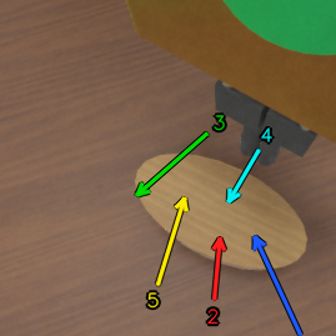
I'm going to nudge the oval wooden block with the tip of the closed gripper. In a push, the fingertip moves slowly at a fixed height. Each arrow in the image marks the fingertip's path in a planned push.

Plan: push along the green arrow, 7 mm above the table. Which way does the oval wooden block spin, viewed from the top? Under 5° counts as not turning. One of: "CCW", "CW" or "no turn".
CCW
